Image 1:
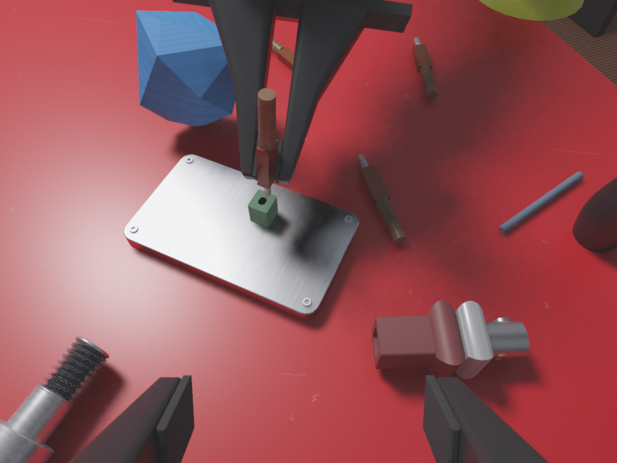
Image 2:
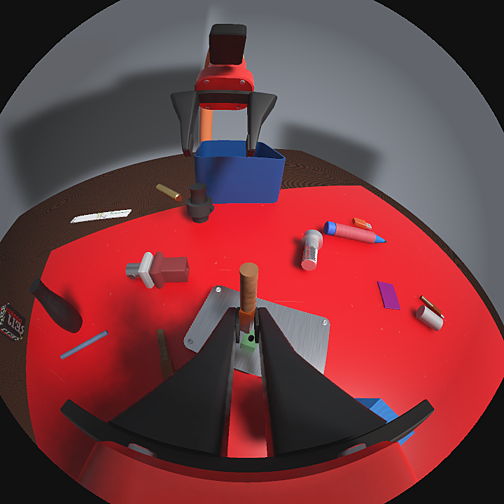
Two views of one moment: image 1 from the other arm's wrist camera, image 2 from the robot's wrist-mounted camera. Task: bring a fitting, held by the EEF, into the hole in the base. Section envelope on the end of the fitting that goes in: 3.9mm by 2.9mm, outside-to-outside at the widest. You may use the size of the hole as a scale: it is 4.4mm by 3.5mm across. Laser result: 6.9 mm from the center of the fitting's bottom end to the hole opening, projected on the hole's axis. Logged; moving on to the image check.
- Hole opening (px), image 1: (262, 201)
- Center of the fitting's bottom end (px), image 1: (267, 195)
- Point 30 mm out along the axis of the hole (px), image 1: (257, 157)
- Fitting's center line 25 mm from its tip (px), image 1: (267, 158)
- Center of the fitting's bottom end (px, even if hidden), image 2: (246, 332)
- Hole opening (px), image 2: (251, 338)
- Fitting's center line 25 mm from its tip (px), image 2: (247, 314)
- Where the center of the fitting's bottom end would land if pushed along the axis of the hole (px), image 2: (246, 335)
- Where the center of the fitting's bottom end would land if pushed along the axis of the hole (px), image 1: (268, 204)
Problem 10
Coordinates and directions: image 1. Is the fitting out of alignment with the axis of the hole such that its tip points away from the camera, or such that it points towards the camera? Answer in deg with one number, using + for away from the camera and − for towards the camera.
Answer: 1
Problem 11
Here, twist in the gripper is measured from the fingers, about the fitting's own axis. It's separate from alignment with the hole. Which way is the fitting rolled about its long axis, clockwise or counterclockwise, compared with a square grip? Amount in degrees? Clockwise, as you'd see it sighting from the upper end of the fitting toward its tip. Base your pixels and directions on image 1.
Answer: Can't tell exactly from this view: probably between 45 deg clockwise and 8 deg clockwise. I'd look again from closer, or from another side.
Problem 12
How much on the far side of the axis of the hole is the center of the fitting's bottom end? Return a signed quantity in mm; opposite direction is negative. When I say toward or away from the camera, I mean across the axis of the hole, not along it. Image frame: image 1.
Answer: -2.4
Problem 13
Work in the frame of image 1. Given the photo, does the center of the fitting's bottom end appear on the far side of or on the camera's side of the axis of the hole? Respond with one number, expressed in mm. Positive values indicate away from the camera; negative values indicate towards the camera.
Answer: -2.4
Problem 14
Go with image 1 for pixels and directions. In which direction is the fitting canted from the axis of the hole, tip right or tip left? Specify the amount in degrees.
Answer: 3 deg left
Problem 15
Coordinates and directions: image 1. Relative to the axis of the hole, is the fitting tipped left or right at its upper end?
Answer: Right
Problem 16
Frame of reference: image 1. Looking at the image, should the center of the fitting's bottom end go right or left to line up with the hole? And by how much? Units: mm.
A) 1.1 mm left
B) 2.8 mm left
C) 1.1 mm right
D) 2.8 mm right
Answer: B
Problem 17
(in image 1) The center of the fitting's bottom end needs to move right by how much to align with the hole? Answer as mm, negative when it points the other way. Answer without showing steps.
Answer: -2.8
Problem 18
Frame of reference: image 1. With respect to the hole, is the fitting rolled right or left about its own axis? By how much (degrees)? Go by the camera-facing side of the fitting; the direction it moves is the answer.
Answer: Unclear from this view: somewhere between 29 deg left and 8 deg right. I'd look again from closer, or from another side.
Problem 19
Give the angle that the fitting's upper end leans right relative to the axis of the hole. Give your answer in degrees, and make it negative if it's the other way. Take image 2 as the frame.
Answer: -4
